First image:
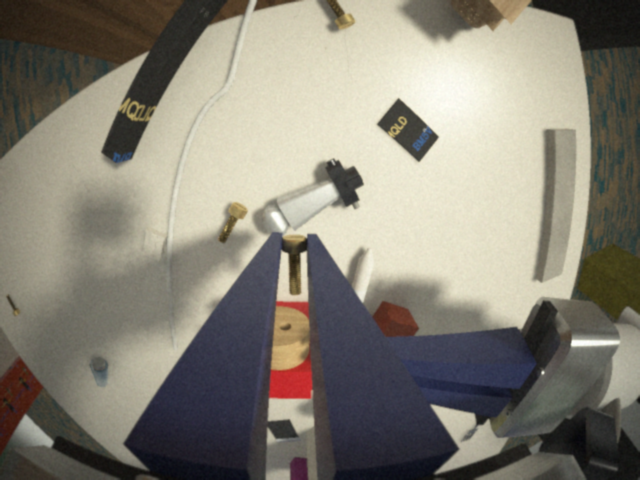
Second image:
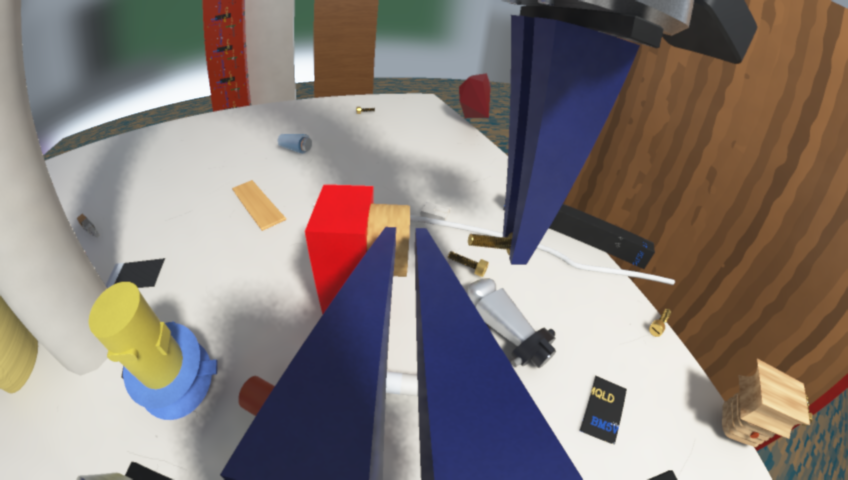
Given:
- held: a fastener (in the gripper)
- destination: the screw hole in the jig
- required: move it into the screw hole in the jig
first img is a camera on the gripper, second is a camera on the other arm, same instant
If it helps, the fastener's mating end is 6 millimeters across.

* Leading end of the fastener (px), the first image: [295, 293]
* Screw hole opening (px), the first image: [285, 326]
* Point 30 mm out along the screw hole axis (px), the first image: [284, 280]
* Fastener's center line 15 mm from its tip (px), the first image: [294, 263]
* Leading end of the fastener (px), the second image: [469, 239]
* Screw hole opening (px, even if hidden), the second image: [407, 243]
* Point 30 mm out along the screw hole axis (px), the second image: [468, 246]
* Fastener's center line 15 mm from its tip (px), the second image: [499, 242]
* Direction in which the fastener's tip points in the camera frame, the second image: [-0.97, -0.11, -0.22]
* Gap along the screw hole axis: 0.0279 m
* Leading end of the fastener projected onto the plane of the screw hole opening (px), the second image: [409, 237]
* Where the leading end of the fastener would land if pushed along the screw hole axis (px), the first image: [294, 336]
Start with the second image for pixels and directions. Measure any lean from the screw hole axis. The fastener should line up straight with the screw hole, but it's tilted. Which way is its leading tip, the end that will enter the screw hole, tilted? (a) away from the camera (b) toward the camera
b
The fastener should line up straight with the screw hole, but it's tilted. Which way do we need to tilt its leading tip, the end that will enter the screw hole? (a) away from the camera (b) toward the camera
a
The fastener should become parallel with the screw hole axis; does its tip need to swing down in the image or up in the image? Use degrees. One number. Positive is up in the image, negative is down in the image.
-3.5
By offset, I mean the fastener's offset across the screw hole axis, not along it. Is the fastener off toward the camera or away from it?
toward
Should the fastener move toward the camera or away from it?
away
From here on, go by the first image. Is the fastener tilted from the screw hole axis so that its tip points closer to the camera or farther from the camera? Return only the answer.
Closer
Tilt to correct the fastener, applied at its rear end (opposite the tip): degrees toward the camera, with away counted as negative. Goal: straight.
6.6°
